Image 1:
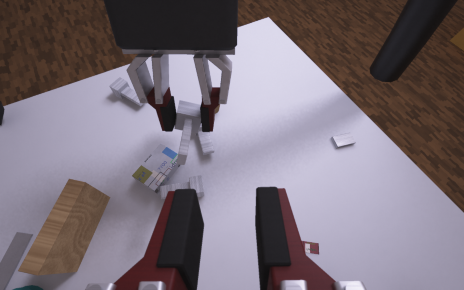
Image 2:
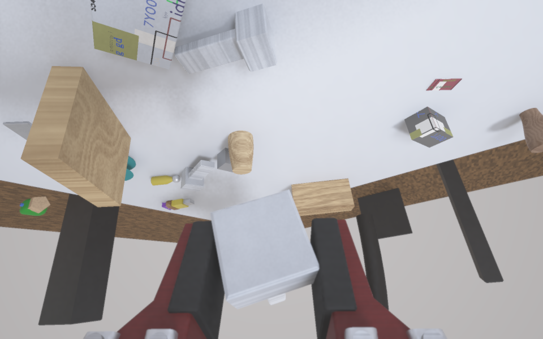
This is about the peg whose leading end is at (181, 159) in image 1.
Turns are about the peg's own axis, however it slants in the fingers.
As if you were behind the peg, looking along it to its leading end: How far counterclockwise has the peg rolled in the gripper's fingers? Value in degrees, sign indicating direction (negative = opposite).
+16

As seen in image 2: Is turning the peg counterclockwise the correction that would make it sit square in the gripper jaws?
No

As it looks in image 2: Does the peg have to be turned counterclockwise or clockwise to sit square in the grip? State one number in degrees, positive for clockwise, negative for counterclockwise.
+16

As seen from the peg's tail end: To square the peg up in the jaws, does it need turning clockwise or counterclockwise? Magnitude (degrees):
Clockwise, 16°

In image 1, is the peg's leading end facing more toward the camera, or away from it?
Toward
